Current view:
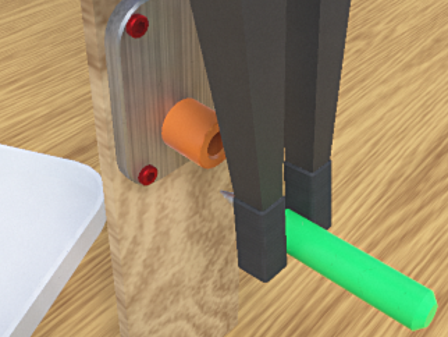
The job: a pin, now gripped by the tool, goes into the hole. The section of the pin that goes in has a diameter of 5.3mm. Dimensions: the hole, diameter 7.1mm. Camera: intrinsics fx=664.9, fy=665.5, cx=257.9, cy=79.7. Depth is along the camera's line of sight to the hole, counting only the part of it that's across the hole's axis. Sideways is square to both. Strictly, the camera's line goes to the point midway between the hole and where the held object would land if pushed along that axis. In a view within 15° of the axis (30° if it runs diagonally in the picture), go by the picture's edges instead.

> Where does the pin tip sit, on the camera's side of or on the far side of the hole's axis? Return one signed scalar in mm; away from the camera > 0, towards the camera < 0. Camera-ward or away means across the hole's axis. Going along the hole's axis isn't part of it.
9.8

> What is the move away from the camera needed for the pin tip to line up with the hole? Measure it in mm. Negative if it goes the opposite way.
-9.8

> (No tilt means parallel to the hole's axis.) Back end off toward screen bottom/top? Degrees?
Toward screen top, 2°

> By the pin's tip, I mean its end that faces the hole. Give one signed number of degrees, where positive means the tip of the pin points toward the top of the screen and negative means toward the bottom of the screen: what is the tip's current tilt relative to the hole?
-2
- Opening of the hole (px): (218, 144)
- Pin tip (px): (220, 191)
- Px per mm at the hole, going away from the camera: 2.1
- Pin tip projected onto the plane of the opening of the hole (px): (215, 187)
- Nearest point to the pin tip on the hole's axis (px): (224, 148)
